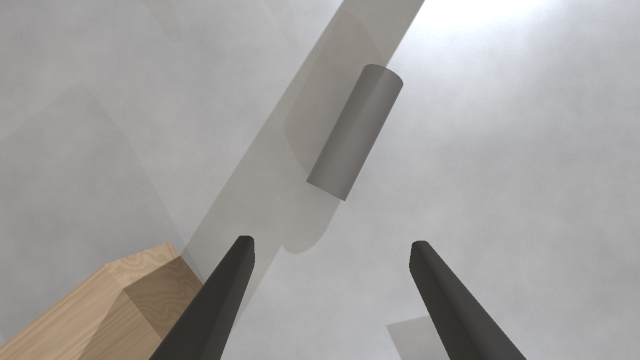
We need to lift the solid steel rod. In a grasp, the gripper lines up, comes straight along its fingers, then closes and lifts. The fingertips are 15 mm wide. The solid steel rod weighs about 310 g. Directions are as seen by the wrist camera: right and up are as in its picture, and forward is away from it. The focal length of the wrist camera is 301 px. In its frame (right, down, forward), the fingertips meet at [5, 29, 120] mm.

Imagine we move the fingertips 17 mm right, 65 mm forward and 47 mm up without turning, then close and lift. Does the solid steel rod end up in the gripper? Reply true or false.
true
